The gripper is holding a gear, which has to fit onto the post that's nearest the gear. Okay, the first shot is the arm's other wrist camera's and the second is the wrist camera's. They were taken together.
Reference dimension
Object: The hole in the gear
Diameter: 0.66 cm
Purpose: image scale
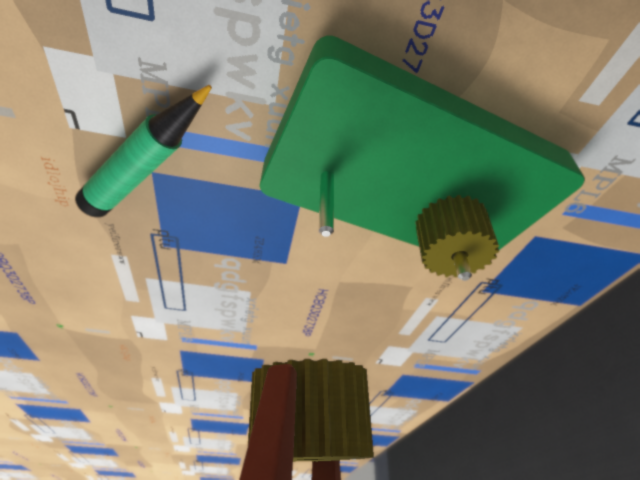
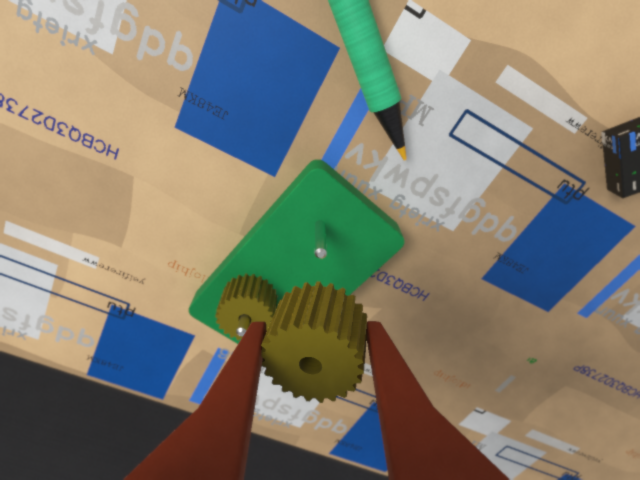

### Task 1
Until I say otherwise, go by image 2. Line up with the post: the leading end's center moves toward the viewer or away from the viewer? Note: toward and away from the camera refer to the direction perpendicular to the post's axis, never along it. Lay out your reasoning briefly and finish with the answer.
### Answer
Image 2: leading end at [321, 319], post at [320, 254]
Image 1: leading end at [309, 373], post at [326, 233]
Let g be the gap along the axis, d the offset away from image 2's camera, and s the offset to the right in image 2
s ≈ -0.1 mm
In image 2 it looks 20.7 mm out along the axis: 0.51 g + 0.86 d = 20.7
In image 1 it looks 36.1 mm out along the axis: 0.75 g - 0.2 d - 0.63 s = 36.1
Solving: g = 47.0 mm, d = -3.8 mm
Answer: away

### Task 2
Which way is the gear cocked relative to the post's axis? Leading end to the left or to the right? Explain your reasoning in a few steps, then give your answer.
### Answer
Leading end at [321, 319]
10 mm back along its center line: [316, 341]
If it were straight, that would be at [322, 342]
The difference has a component of 5.8 px to the left
At about 3.37 px/mm, that's 5.8 / 3.37 = 1.7 mm
Its tail end leans asin(1.7 / 10) = 10° that way, so its leading end points to the right
Answer: right

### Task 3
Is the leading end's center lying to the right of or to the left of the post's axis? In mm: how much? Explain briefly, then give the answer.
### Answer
Leading end at [321, 319], post at [320, 254]
Gap along the axis ≈ 46.9 mm
Pushed straight on, it lands at [320, 247]
Its miss has a component of 0.3 px to the left
Scale that way ≈ 2.35 px/mm
Offset = 0.3 / 2.35 = 0.1 mm
Answer: left, 0.1 mm
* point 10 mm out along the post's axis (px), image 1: [325, 257]
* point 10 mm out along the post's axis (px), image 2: [321, 267]
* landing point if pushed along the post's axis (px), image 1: [315, 236]
